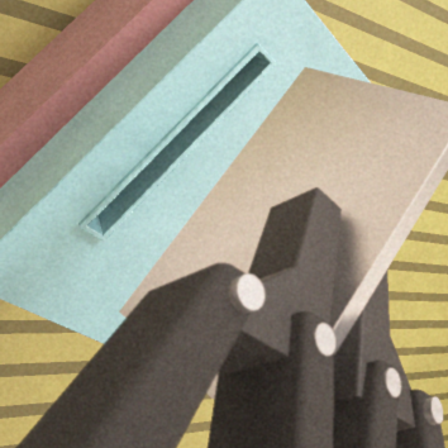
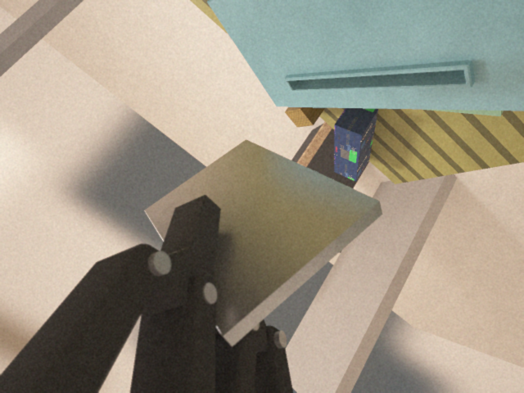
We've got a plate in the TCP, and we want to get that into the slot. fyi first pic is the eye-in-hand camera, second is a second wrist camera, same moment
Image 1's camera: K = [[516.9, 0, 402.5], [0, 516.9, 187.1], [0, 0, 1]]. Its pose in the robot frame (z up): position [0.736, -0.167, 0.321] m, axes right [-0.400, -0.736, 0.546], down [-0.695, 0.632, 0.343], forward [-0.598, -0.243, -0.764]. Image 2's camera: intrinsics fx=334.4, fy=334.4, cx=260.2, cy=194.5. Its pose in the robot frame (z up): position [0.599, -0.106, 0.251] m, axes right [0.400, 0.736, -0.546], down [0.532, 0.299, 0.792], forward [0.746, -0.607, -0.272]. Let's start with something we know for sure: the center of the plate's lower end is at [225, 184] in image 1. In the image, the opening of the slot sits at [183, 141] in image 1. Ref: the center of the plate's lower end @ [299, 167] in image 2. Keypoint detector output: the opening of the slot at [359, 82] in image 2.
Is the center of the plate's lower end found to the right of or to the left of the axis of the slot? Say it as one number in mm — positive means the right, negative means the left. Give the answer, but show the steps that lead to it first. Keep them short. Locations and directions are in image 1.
Leading end at [225, 184], slot at [183, 141]
Gap along the axis ≈ 39.8 mm
Pushed straight in, it lands at [186, 137]
Its miss has a component of 4.0 px to the right
Scale that way ≈ 3.67 px/mm
Offset = 4.0 / 3.67 = 1.1 mm
Answer: 1.1

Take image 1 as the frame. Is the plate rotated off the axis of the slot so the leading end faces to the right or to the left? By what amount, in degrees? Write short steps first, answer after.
Leading end at [225, 184]
30 mm back along its center line: [313, 228]
If it were straight, that would be at [271, 238]
The difference has a component of 46.0 px to the right
At about 5.11 px/mm, that's 46.0 / 5.11 = 9.0 mm
Its rear end leans asin(9.0 / 30) = 17° that way, so its leading end points to the left
Answer: Left, 17°
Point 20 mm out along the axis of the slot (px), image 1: [200, 162]
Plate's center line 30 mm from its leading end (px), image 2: [226, 223]
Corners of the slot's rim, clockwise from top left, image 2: [287, 81], [463, 70], [465, 84], [292, 90]
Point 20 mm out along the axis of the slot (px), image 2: [331, 123]
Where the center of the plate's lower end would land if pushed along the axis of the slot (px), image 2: [355, 83]
